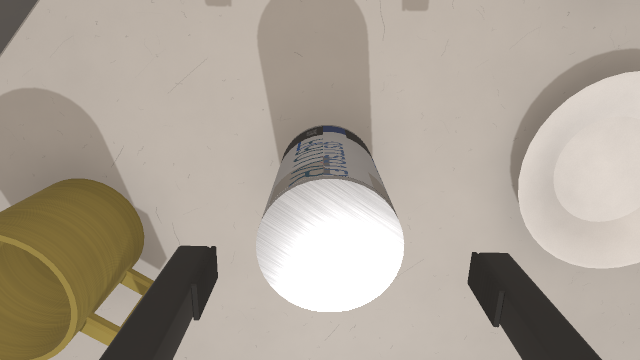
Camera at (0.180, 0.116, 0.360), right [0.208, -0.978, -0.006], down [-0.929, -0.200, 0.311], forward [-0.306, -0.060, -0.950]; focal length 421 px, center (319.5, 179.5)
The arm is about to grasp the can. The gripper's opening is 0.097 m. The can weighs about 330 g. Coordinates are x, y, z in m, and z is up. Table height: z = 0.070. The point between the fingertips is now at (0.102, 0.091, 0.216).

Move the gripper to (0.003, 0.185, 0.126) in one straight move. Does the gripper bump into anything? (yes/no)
yes
